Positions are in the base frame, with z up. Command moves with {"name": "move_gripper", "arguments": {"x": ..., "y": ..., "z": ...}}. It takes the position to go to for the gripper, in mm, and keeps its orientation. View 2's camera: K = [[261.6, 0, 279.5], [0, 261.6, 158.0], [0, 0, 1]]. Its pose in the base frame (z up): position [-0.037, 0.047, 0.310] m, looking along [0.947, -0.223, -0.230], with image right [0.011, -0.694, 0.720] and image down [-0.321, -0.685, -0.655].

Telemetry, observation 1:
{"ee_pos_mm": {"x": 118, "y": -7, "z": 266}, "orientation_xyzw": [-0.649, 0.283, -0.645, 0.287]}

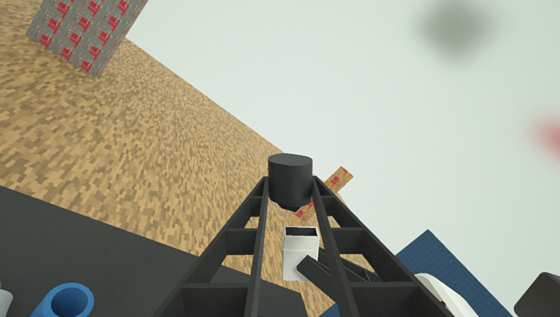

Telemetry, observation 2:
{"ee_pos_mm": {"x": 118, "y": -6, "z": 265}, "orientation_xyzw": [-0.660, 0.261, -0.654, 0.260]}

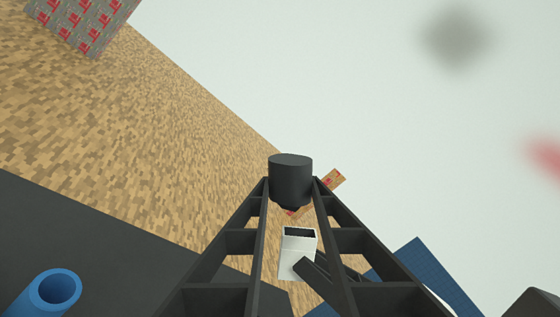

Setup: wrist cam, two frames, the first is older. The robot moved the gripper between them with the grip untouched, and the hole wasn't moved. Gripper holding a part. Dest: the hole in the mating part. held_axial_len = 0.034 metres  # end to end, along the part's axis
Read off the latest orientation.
[-0.660, 0.261, -0.654, 0.260]
